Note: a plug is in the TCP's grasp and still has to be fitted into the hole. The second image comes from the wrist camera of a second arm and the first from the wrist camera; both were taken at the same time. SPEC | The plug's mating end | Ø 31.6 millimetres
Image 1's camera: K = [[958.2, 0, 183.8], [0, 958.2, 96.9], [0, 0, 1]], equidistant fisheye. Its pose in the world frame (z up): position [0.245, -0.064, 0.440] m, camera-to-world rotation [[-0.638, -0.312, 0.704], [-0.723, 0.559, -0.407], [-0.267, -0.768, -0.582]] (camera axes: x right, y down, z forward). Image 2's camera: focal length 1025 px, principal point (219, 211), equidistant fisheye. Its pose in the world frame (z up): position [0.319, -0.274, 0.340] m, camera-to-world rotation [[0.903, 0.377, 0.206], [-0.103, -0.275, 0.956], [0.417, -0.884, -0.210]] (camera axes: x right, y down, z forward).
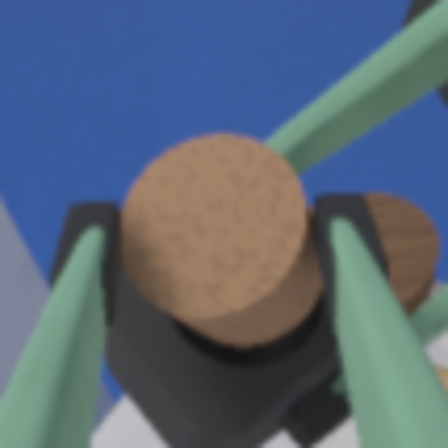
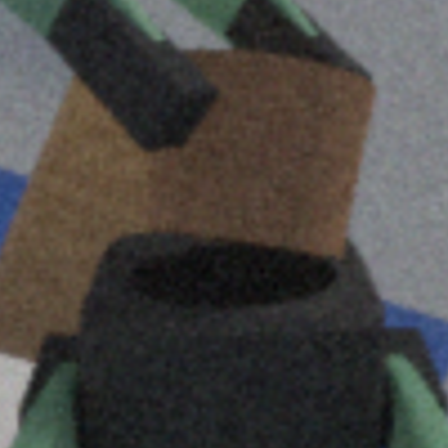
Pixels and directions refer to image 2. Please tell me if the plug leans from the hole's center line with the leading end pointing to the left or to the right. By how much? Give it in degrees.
left, 9°
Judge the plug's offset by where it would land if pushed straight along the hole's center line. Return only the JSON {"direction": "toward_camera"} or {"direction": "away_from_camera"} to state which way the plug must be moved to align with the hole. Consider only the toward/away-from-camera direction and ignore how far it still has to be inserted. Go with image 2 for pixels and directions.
{"direction": "away_from_camera"}
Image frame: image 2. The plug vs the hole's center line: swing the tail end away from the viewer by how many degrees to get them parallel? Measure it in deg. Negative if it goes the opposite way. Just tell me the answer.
-17
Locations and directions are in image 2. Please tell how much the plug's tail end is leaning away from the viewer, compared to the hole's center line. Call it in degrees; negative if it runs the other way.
17
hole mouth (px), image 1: (246, 289)
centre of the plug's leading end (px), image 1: (248, 270)
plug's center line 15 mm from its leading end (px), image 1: (227, 244)
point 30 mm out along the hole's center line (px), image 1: (258, 226)
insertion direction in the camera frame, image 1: [-0.01, 0.54, 0.84]
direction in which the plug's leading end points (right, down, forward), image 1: [0.32, 0.47, 0.82]
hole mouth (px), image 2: (233, 272)
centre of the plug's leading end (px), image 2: (242, 243)
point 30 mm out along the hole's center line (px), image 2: (229, 76)
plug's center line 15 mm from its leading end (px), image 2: (257, 144)
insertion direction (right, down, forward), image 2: [0.02, 0.97, 0.25]
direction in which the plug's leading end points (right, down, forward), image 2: [-0.15, 0.99, -0.05]
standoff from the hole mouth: 5 mm
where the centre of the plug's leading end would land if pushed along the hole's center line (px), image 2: (243, 275)
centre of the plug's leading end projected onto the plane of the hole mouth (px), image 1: (246, 279)
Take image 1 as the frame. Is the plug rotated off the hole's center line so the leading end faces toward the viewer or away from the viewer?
away
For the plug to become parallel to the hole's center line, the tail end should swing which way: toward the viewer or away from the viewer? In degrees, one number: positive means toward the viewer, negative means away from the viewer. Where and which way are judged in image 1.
-7
